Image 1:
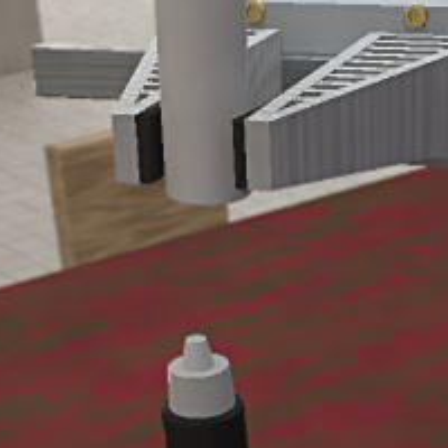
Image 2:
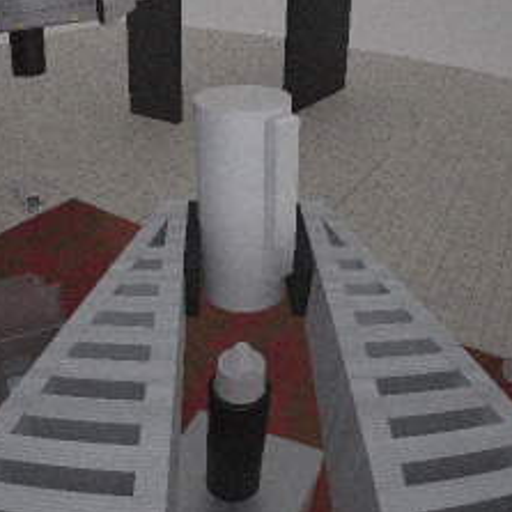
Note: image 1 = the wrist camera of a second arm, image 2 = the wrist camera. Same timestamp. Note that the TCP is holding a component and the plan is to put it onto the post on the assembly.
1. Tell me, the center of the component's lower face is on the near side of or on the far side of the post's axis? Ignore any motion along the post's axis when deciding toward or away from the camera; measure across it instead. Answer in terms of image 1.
far side
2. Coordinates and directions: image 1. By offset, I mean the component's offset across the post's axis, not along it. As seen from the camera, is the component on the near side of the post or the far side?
far
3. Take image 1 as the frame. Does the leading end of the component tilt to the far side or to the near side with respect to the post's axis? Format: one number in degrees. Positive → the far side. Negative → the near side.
1
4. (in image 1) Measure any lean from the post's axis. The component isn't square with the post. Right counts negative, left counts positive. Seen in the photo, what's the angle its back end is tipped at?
-3°
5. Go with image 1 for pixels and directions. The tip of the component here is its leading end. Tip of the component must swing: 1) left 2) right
2
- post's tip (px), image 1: (195, 339)
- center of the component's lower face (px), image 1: (209, 191)
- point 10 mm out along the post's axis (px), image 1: (190, 283)
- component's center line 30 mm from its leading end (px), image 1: (200, 6)
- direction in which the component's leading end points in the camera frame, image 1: [-0.01, 0.83, 0.55]
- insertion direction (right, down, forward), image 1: [0.04, 0.84, 0.54]
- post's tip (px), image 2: (242, 347)
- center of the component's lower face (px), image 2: (244, 288)
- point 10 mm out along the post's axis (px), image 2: (244, 311)
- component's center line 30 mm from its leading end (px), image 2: (242, 124)
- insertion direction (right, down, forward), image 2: [-0.01, 0.91, 0.41]
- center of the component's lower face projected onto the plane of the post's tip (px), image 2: (239, 377)
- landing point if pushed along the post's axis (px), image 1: (221, 319)
